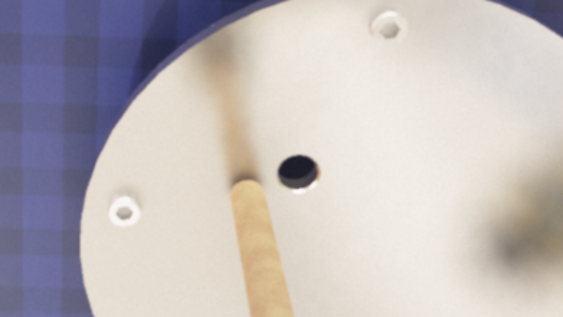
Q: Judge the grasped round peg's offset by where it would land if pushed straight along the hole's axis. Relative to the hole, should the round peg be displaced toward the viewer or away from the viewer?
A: Toward the viewer
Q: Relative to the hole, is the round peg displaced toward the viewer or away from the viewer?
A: Away from the viewer
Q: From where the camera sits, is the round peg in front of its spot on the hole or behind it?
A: behind
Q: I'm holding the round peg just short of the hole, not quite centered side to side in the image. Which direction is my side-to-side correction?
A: Rightward.
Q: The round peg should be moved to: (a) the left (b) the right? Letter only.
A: b
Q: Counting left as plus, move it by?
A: -10.4 mm
